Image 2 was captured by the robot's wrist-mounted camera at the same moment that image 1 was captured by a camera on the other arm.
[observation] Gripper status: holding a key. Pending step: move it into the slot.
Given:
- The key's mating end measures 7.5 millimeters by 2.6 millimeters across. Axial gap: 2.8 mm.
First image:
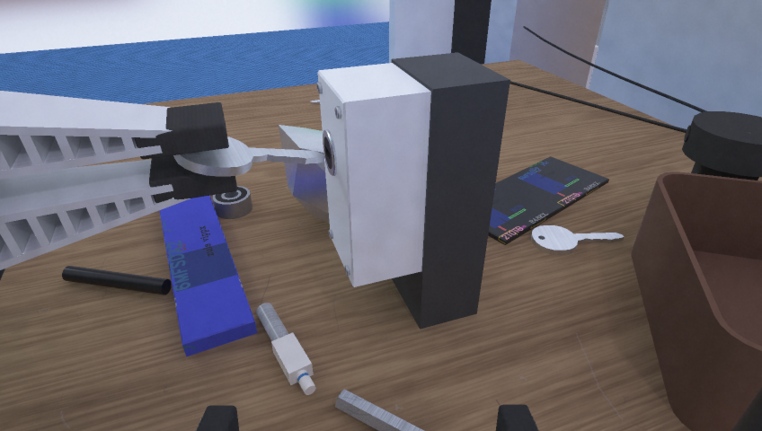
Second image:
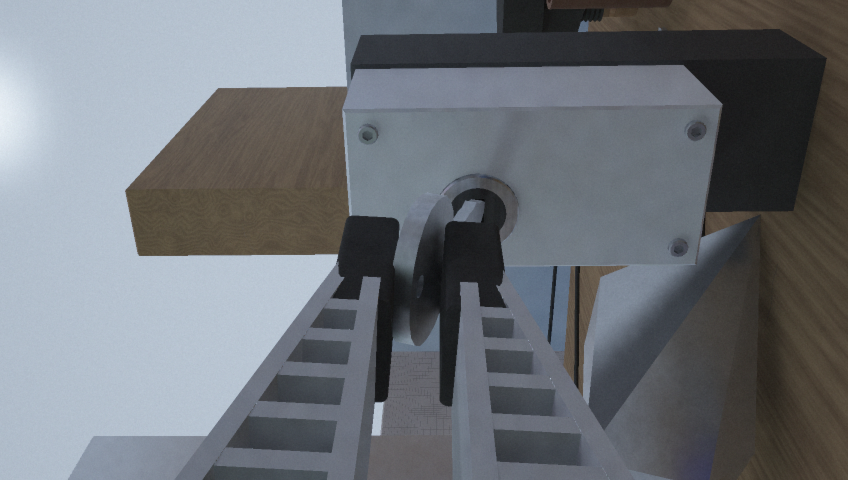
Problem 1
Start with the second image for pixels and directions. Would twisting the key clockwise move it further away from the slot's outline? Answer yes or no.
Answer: Yes
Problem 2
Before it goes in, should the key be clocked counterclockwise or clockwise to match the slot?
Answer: counterclockwise
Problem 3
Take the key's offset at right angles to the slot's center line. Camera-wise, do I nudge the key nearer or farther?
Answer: farther
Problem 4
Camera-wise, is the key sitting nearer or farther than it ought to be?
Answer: nearer
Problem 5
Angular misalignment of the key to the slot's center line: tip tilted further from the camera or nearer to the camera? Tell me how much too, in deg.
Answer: 12 degrees further
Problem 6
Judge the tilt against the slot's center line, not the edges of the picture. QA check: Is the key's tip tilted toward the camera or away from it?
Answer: The tip is tilted 12° away from the camera.
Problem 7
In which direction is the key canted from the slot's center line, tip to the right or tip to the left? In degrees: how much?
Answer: 15 degrees right
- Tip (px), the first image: (323, 158)
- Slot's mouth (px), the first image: (328, 152)
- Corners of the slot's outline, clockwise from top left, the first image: (325, 145), (330, 153), (330, 160), (325, 152)
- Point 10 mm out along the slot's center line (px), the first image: (304, 156)
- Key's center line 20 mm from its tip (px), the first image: (276, 156)
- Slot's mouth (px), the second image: (477, 214)
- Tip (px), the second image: (478, 206)
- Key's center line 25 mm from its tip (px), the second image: (450, 238)
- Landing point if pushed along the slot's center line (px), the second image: (478, 200)
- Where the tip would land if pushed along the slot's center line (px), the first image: (330, 156)
